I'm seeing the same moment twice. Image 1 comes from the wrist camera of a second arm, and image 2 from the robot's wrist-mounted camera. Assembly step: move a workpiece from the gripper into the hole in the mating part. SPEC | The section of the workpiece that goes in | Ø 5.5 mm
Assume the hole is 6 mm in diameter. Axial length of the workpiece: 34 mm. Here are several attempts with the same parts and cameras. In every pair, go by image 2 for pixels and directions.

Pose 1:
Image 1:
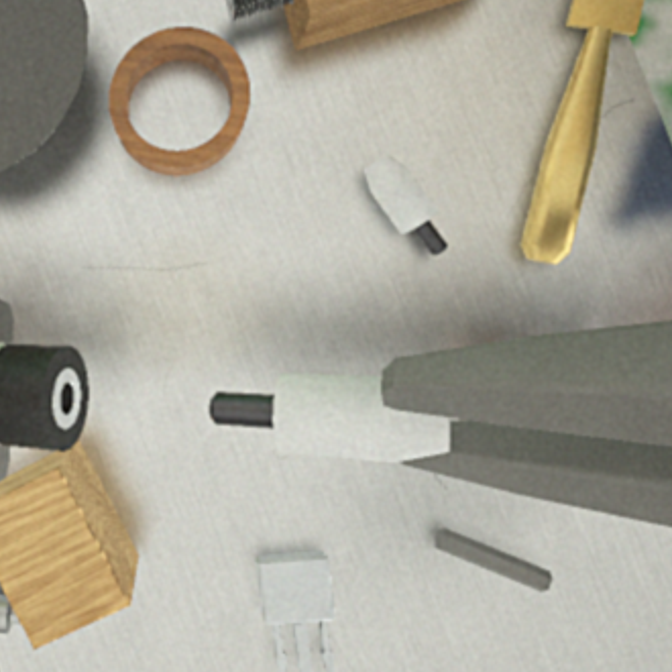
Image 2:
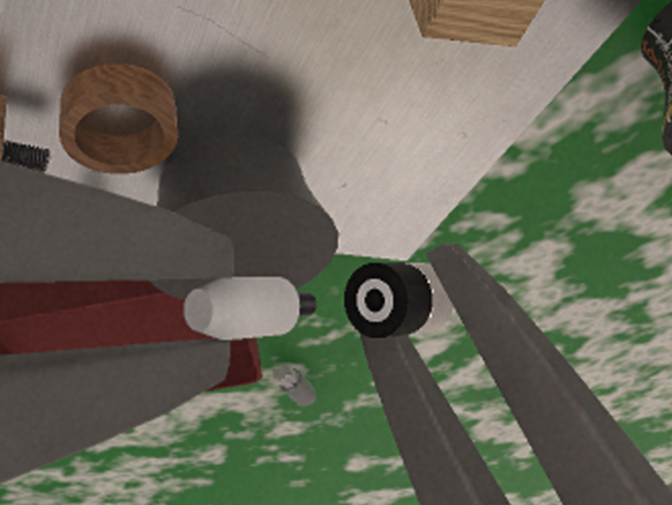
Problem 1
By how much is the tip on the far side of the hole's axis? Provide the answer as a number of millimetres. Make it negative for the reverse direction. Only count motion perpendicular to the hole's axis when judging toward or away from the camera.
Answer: 0.0
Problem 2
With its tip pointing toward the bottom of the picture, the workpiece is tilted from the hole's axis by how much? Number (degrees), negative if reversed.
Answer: 0
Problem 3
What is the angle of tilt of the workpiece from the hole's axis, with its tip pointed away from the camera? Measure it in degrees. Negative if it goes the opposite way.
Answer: 0
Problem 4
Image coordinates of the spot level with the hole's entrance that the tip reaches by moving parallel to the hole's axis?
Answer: (374, 300)

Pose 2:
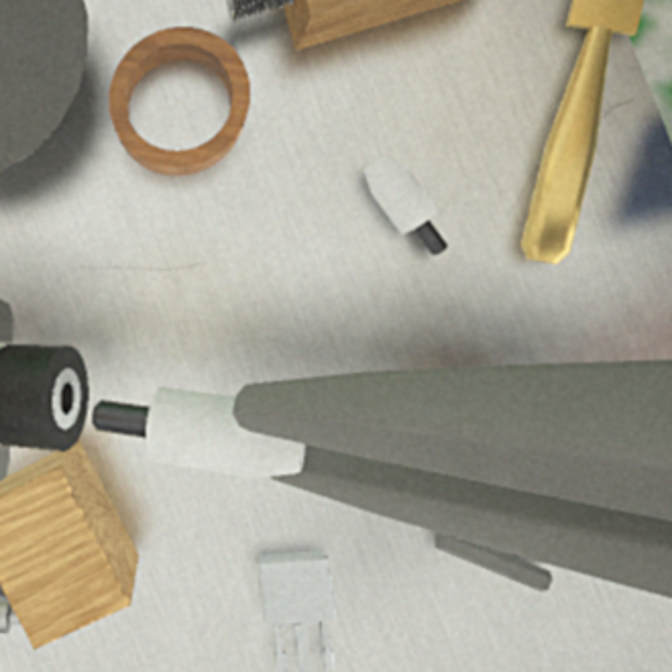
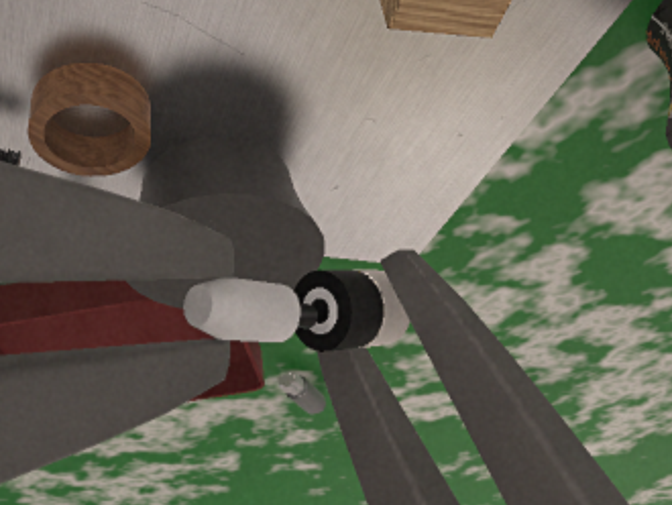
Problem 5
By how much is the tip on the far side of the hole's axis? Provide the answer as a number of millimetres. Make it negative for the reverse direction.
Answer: -2.8
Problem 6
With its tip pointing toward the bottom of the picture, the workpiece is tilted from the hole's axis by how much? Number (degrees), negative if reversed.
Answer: 6
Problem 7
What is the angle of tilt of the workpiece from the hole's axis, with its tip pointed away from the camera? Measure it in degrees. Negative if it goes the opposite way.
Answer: 3
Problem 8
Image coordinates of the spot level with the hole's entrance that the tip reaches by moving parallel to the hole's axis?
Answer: (329, 315)

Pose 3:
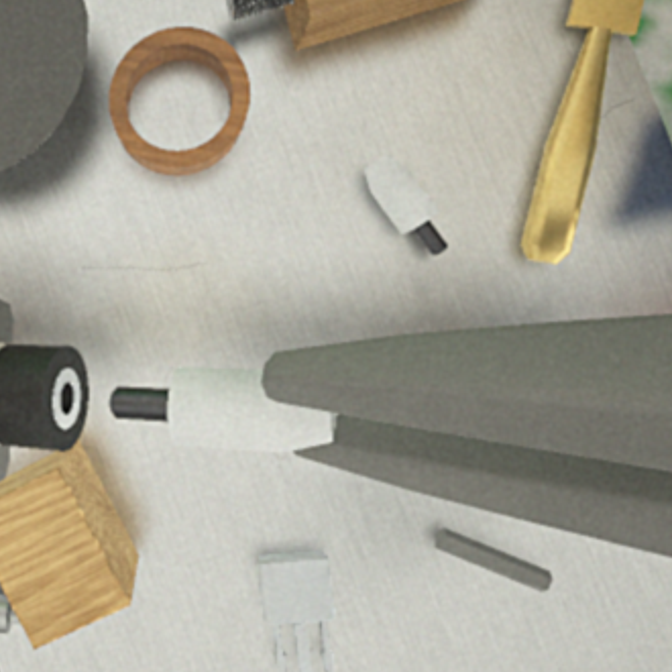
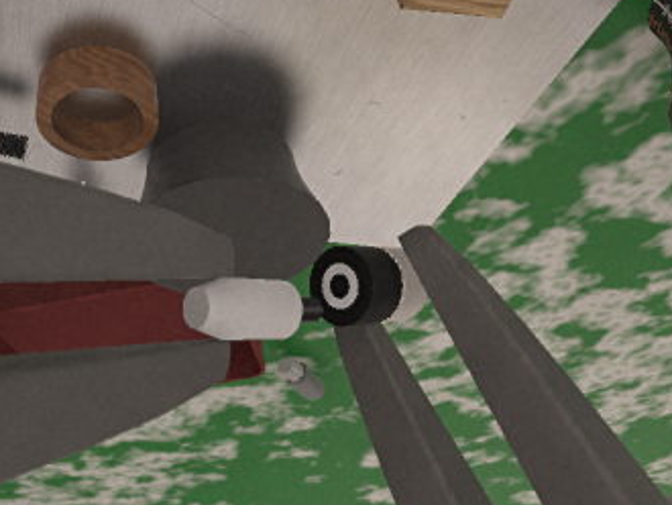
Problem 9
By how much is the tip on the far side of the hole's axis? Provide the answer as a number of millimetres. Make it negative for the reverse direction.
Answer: -1.7
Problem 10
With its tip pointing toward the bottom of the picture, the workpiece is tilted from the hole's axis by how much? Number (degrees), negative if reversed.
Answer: 4
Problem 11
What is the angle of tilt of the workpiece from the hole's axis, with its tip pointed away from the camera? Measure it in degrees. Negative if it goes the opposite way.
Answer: -2
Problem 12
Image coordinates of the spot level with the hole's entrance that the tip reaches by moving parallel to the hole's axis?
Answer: (346, 308)

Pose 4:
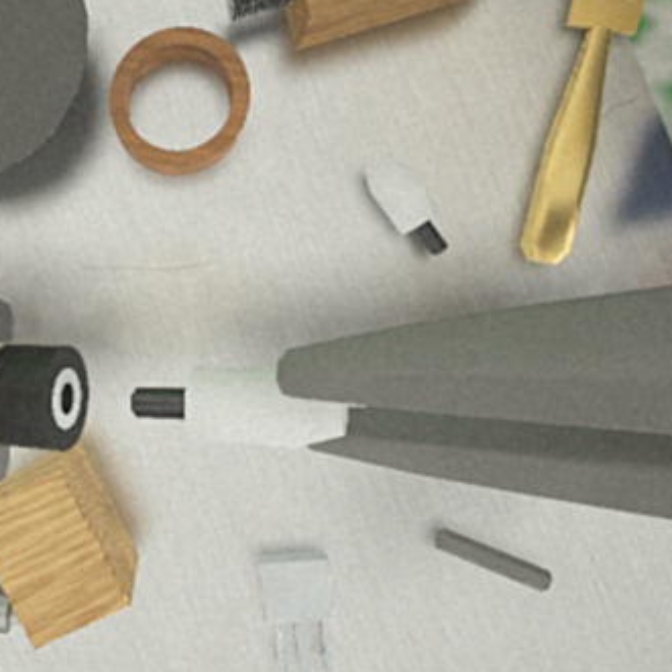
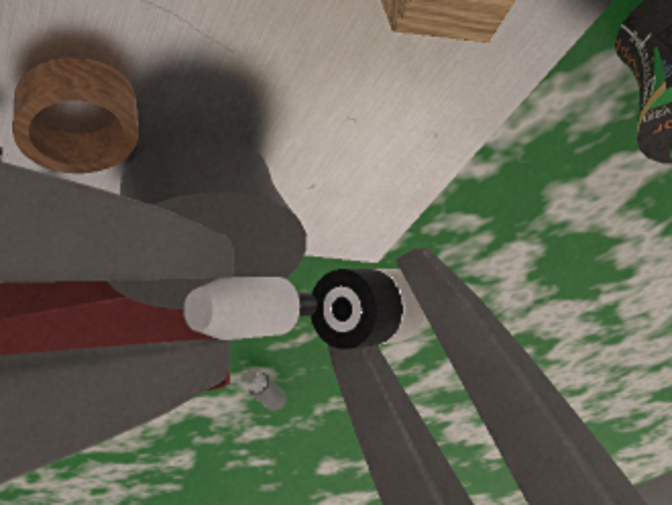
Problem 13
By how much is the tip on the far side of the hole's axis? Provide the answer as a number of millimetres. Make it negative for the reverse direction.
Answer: 0.5
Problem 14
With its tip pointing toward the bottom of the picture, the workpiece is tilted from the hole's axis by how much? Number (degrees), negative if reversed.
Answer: 0
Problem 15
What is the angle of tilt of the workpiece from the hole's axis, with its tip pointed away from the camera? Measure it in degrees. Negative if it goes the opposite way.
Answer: -2
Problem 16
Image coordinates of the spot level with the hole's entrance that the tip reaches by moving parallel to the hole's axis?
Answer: (339, 302)
